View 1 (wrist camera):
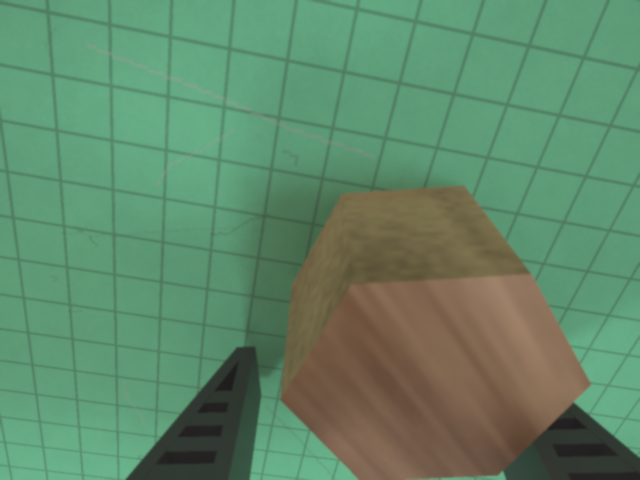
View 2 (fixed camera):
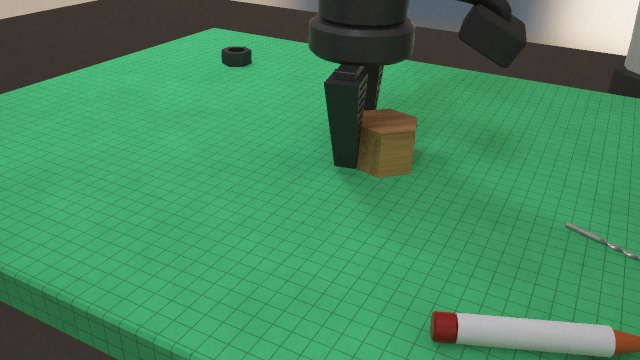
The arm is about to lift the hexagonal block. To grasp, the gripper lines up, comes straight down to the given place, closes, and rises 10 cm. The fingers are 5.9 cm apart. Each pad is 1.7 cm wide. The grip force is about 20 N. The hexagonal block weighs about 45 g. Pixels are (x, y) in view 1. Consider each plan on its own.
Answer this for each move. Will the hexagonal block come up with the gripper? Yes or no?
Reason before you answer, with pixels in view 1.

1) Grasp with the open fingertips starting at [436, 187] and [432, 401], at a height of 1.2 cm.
Way in: clear.
The fingers overlap it by 2.6 cm from their tips.
Width at the pads: 4.7 cm
Once gripped, the pads press on it head-on.
Weight: about 45 g
Center of mass: [415, 326], 0.6 cm horizontally from the middle of where it's gripped
The pads can hold that.
Answer: Yes

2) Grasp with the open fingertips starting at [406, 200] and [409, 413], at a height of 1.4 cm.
Way in: clear.
The fingers overlap it by 2.4 cm from their tips.
Width at the pads: 4.7 cm
Once gripped, the pads press on it head-on.
Weight: about 45 g
Center of mass: [415, 326], 0.1 cm horizontally from the middle of where it's gripped
The pads can hold that.
Answer: Yes
